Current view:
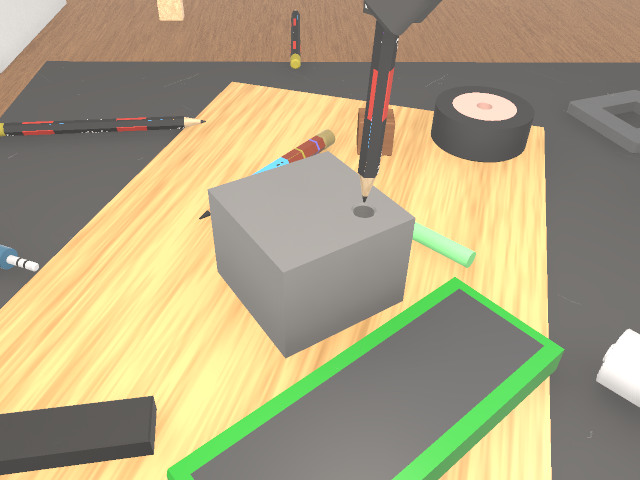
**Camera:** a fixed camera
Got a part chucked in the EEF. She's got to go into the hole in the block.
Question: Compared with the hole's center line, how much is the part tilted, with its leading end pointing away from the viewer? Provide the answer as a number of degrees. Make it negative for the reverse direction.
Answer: 0.7

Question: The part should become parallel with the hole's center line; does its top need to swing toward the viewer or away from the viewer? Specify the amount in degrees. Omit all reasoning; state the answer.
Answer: 0.7 deg away

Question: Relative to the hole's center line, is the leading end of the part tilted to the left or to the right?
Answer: left

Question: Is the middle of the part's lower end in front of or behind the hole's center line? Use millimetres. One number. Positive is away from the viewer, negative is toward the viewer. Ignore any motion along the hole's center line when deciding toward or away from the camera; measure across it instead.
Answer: 0.1

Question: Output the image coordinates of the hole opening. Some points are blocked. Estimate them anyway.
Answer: (363, 210)

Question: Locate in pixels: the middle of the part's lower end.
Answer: (364, 201)

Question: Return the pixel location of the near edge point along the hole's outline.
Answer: (363, 216)

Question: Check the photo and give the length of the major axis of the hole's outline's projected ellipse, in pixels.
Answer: 22

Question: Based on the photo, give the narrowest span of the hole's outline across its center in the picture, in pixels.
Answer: 13

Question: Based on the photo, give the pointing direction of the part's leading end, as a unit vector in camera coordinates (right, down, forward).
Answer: [-0.07, 0.77, 0.64]

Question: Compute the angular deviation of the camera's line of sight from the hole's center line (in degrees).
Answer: 54.6

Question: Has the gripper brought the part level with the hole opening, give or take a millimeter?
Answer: no

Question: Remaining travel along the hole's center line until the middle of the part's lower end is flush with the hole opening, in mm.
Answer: 3.6 mm

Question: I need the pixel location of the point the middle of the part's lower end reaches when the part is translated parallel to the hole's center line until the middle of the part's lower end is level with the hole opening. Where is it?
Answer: (363, 210)

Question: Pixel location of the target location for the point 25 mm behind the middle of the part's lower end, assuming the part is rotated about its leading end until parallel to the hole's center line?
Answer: (369, 138)
